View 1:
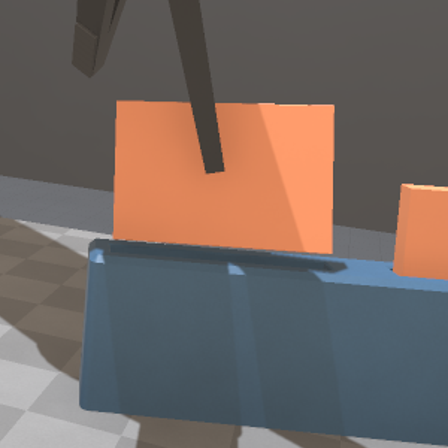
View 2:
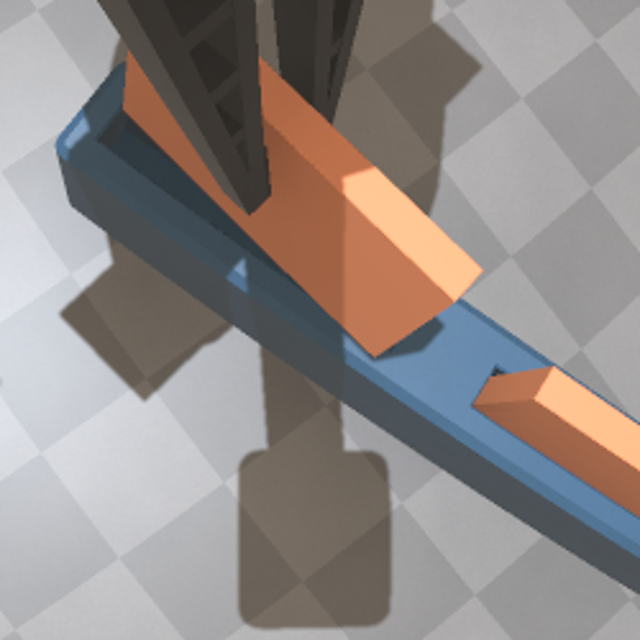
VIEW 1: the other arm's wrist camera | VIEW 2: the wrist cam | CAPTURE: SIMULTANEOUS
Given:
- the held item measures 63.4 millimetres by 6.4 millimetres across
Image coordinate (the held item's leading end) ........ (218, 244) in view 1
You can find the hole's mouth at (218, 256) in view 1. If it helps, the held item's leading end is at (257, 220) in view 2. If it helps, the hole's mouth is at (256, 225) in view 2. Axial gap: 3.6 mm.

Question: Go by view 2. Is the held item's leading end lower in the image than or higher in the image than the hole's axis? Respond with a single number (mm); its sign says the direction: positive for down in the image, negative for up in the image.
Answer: -0.2
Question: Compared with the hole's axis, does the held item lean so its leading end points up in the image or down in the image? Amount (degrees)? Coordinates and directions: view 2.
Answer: Down, 6 degrees
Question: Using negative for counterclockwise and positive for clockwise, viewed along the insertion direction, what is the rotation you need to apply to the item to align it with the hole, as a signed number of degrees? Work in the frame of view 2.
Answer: -10°
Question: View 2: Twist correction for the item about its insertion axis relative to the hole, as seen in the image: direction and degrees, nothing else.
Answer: counterclockwise 10°
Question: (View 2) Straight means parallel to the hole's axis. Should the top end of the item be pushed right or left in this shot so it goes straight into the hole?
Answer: Left.
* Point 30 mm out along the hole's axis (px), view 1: (226, 159)
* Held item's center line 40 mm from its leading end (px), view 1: (221, 113)
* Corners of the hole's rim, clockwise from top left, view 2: (126, 102), (415, 310), (390, 349), (97, 138)
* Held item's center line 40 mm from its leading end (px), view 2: (300, 136)
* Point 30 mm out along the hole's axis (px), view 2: (280, 188)
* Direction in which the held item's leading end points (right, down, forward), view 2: [-0.18, 0.41, 0.90]
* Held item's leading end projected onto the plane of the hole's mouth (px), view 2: (255, 224)
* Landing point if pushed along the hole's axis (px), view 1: (217, 256)
